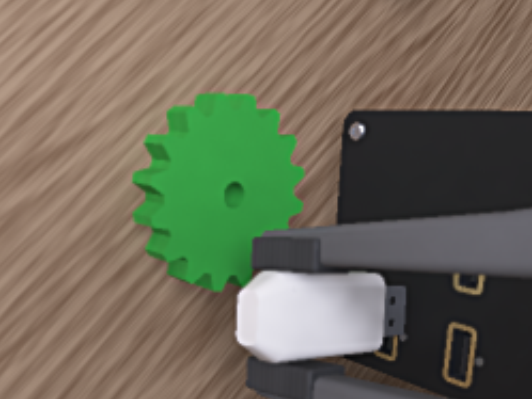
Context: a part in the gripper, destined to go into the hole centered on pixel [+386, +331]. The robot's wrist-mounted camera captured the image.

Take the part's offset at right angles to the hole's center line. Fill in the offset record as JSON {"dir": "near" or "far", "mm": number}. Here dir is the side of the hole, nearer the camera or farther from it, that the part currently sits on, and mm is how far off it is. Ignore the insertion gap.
{"dir": "near", "mm": 7.6}

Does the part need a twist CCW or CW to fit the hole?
It needs an 8° twist CW.

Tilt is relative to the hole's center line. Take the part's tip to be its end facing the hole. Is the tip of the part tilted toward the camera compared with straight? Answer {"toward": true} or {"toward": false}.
{"toward": false}

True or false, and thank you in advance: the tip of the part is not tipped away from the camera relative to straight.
False

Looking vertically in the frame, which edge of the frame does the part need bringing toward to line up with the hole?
The bottom edge

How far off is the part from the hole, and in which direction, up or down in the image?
4.5 mm up

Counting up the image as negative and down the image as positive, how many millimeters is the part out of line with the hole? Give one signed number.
-4.5 mm

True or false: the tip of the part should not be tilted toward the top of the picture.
False
